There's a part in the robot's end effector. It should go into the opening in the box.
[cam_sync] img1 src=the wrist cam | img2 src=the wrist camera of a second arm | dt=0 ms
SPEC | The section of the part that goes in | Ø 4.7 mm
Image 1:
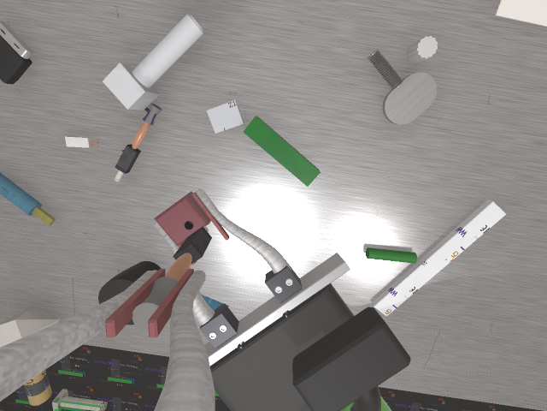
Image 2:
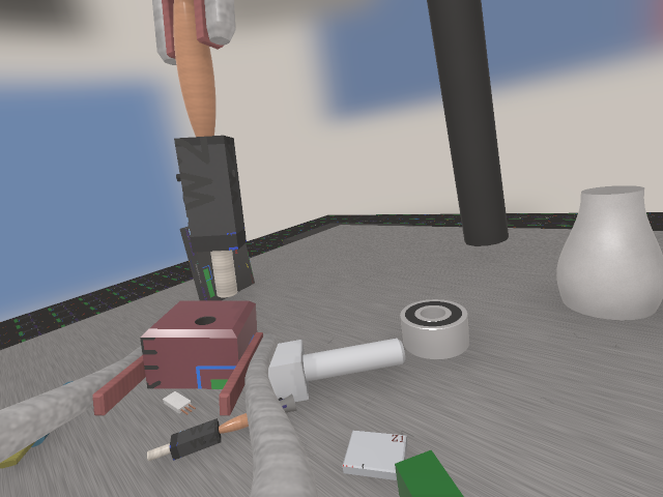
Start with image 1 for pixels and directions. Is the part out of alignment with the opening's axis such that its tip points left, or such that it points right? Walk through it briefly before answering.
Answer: Tip at [204, 230]
50 mm back along its center line: [177, 272]
If it were straight, that would be at [183, 267]
The difference has a component of 6.6 px left
At about 2.68 px/mm, that's 6.6 / 2.68 = 2.5 mm
Its tail end leans asin(2.5 / 50) = 3° that way, so its tip points right
Answer: right

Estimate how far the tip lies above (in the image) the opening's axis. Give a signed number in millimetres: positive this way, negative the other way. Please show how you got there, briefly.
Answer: Tip at [204, 230], opening at [188, 225]
Gap along the axis ≈ 9.9 mm
Pushed straight in, it lands at [206, 225]
Its miss has a component of 0.4 px toward the bottom of the picture
Scale that way ≈ 1.65 px/mm
Offset = 0.4 / 1.65 = 0.2 mm
Answer: -0.2

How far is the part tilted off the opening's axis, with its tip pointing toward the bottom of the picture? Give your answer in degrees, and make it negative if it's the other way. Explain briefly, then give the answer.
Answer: Tip at [204, 230]
50 mm back along its center line: [177, 272]
If it were straight, that would be at [183, 267]
The difference has a component of 4.7 px toward the bottom of the picture
At about 2.46 px/mm, that's 4.7 / 2.46 = 1.9 mm
Its tail end leans asin(1.9 / 50) = 2° that way, so its tip points toward the top of the picture
Answer: -2
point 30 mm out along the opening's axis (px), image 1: [175, 242]
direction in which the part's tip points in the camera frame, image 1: [-0.03, -0.24, 0.97]
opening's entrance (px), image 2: [205, 320]
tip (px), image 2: [227, 293]
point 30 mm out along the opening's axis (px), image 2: [194, 206]
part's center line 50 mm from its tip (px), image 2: [194, 63]
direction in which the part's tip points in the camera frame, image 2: [0.06, 0.97, 0.24]
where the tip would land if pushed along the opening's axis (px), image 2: [230, 331]
